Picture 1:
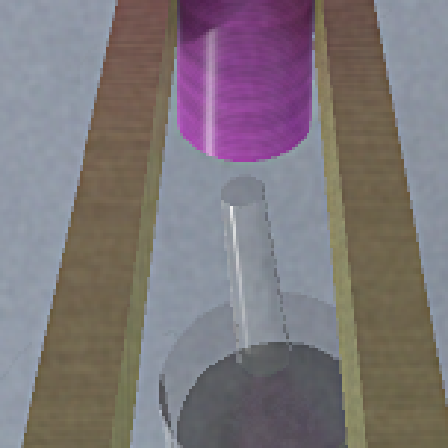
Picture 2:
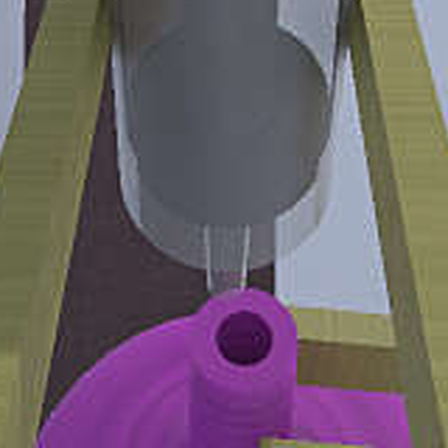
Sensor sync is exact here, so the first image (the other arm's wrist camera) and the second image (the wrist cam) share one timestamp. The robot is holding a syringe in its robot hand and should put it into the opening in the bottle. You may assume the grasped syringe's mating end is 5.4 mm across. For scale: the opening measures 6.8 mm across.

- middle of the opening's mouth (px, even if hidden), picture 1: (244, 116)
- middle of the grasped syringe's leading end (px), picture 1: (242, 191)
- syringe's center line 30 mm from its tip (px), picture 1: (273, 428)
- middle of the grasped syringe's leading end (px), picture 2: (226, 281)
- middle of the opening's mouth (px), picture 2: (244, 338)
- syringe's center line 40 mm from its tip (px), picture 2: (229, 67)
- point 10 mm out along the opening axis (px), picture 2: (246, 284)
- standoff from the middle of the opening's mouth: 10.4 mm
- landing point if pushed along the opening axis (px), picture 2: (224, 337)
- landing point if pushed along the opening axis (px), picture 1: (243, 99)

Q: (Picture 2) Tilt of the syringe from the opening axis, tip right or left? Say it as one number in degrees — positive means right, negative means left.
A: 0

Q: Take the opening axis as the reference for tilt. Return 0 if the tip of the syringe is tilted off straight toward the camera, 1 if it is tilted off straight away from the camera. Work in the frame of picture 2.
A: 1

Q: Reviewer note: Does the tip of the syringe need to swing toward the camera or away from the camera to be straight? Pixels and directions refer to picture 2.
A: The tip needs to swing 7° toward the camera.

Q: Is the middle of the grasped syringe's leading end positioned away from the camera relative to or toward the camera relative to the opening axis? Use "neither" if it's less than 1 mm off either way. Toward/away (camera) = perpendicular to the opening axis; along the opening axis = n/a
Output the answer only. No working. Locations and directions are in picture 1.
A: away

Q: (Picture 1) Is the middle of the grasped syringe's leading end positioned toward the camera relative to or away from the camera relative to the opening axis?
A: away
